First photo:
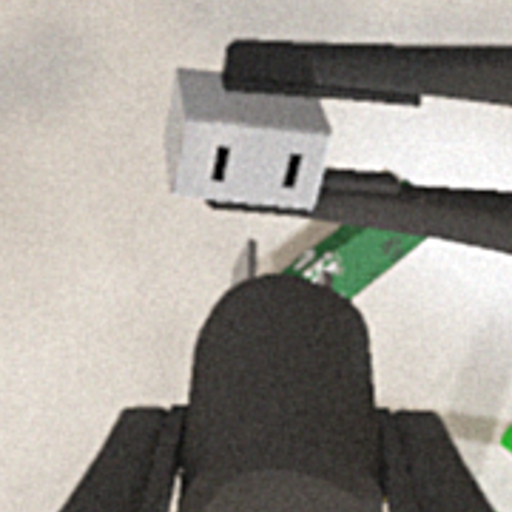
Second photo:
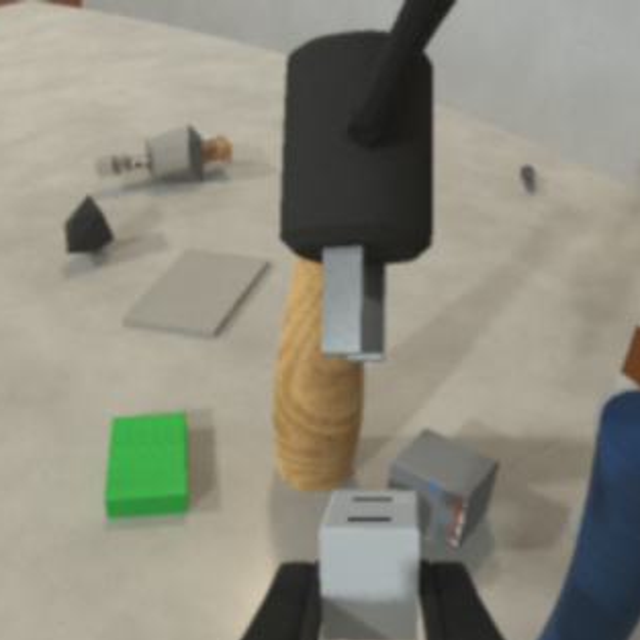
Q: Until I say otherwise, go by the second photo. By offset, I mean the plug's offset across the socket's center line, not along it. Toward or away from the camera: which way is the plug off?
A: Toward the camera

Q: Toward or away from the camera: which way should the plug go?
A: Away from the camera

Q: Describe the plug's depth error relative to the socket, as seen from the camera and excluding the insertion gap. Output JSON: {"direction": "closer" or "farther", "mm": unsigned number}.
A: {"direction": "closer", "mm": 0.8}

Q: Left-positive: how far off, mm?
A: 2.6 mm

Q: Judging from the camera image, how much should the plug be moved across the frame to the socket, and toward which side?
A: 2.6 mm toward the right

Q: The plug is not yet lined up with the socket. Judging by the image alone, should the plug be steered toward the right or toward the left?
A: Toward the right

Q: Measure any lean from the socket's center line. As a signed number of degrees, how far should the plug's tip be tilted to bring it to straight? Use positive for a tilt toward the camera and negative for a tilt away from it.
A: -9°

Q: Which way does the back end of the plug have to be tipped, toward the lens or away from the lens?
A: Toward the lens

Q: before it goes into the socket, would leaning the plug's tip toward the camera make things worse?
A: yes
